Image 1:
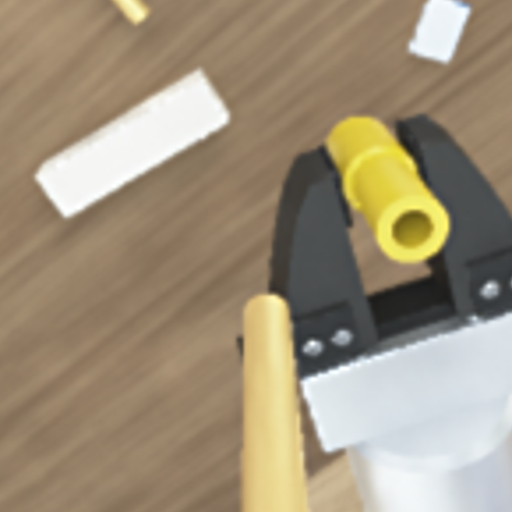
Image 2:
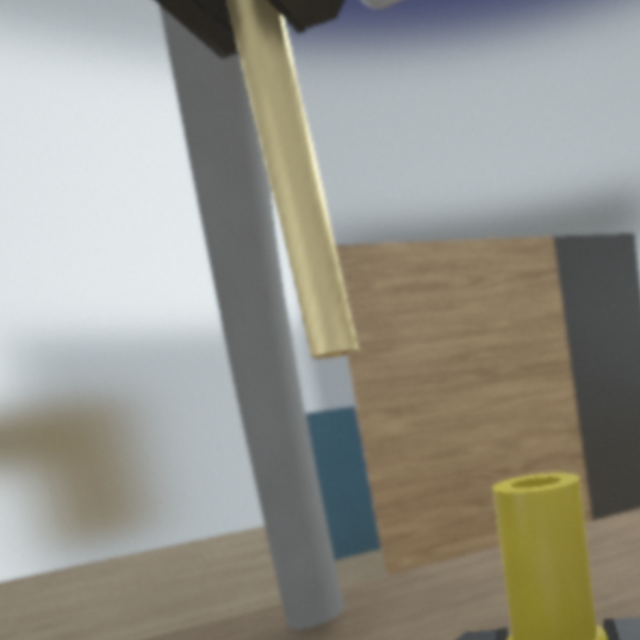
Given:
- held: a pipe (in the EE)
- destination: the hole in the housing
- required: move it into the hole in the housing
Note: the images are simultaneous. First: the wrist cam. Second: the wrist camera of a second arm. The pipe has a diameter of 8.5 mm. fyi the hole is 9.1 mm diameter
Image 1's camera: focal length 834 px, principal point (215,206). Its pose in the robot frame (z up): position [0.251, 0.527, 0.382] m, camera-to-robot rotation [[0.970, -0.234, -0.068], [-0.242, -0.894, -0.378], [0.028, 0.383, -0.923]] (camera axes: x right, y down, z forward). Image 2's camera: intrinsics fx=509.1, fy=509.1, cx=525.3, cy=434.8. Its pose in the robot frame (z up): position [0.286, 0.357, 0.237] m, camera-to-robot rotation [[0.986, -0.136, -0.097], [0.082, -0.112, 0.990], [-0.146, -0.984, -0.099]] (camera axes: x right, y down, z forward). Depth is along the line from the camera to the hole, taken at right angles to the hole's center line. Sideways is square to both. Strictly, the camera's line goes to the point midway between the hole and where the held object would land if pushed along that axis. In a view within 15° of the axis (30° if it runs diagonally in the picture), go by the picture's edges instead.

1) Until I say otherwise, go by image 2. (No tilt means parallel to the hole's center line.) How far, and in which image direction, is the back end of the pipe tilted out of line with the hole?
4° to the left
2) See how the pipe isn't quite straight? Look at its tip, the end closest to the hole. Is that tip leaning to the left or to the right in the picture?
Right
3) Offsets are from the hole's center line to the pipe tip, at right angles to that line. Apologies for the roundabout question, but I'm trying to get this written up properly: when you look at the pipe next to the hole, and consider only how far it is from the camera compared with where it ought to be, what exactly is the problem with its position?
It's too far from the camera
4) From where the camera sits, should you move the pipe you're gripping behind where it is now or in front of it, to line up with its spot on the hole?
In front
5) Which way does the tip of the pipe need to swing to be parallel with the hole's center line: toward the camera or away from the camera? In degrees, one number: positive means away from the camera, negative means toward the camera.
2
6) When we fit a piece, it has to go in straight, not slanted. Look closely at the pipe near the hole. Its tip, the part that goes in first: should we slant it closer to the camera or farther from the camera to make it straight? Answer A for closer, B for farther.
B
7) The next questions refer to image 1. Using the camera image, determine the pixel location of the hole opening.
(412,229)
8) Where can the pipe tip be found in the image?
(266,314)
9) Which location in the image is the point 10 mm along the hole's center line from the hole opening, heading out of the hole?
(425,248)
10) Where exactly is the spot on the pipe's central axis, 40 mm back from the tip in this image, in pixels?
(272,458)
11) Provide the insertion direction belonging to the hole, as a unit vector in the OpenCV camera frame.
[-0.05, -0.37, 0.93]
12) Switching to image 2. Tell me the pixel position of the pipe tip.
(335,354)
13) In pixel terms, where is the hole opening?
(535,482)
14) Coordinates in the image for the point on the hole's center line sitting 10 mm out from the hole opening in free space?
(529,425)
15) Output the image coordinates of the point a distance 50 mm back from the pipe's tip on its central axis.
(270,74)
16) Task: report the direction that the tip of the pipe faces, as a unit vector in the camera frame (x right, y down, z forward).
[0.20, 0.98, 0.07]
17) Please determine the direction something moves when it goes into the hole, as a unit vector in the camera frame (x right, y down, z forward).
[0.12, 0.99, 0.09]
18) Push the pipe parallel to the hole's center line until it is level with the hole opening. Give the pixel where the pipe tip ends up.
(357,497)
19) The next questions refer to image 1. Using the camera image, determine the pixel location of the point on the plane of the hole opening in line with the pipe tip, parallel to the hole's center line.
(253,252)
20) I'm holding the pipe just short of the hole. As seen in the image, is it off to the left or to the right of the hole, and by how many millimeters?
To the left, 33.0 mm
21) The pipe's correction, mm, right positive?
33.0 mm
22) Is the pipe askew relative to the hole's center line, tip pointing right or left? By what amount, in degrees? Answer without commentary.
right, 5°
